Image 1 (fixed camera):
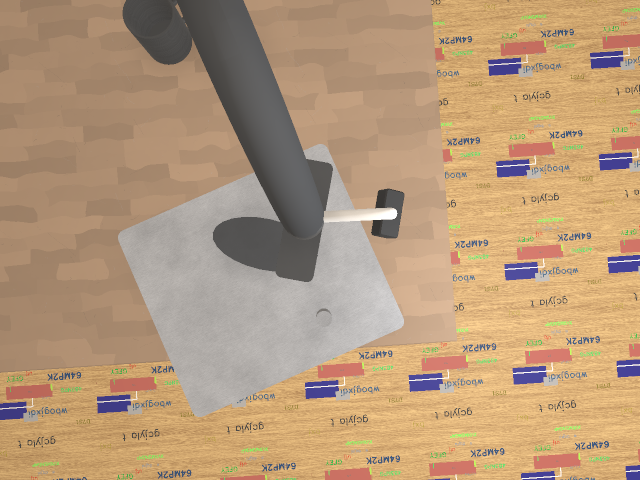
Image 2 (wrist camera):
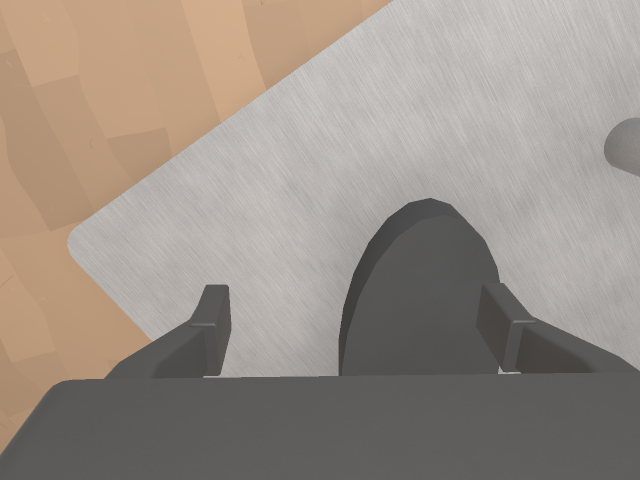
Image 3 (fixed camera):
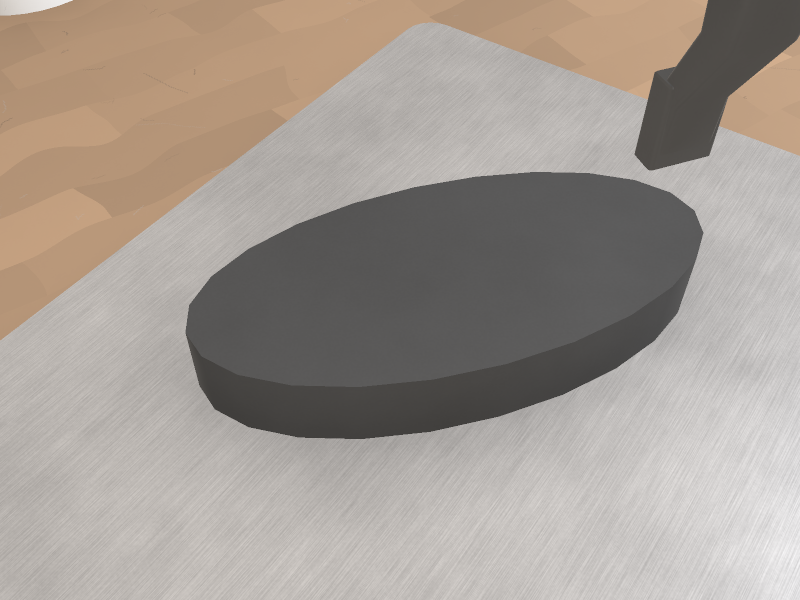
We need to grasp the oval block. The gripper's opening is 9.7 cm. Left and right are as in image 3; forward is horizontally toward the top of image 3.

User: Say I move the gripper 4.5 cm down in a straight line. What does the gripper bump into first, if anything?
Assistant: The oval block
